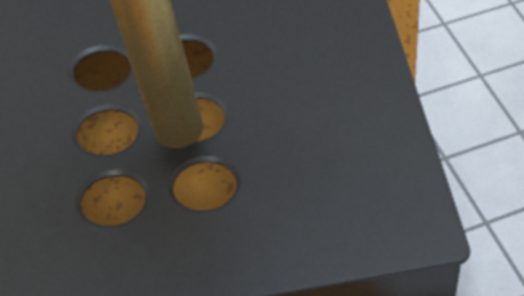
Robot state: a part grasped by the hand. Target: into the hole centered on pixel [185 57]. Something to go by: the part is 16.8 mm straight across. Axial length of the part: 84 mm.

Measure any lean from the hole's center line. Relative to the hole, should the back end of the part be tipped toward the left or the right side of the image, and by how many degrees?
Toward the right side, 4 degrees
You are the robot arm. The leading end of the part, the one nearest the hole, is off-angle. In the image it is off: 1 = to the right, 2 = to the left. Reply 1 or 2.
1
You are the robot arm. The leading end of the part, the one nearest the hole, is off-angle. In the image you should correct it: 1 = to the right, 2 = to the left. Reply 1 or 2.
2
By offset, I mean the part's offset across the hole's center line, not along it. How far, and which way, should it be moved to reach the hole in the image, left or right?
6.5 mm right
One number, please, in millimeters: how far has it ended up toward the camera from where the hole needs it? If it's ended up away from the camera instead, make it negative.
+41.4 mm
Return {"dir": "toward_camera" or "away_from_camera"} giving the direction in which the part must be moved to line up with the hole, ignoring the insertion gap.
{"dir": "away_from_camera"}
